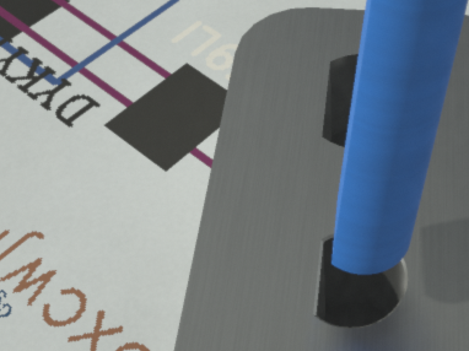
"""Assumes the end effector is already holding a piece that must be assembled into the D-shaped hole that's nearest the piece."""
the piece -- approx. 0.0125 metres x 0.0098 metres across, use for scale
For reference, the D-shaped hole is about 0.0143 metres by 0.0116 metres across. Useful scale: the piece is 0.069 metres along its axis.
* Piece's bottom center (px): (362, 232)
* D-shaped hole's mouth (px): (352, 277)
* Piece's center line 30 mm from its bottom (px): (392, 66)
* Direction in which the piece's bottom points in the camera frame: [-0.16, 0.73, 0.67]
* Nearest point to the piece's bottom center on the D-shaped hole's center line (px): (353, 234)
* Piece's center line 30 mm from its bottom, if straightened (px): (365, 75)

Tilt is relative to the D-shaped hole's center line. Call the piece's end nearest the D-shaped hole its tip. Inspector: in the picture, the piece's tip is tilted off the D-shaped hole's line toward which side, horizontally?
Left

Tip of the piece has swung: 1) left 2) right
1

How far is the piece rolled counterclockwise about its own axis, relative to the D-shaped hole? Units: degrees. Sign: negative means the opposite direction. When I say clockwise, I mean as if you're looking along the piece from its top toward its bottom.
0

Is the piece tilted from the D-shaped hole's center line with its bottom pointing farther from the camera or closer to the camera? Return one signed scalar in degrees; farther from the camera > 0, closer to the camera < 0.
-3

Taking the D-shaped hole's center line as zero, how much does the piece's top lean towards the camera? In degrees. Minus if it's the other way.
-3

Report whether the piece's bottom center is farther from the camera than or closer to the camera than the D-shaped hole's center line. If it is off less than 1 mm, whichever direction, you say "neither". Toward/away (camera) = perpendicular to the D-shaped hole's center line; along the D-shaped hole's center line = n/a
neither
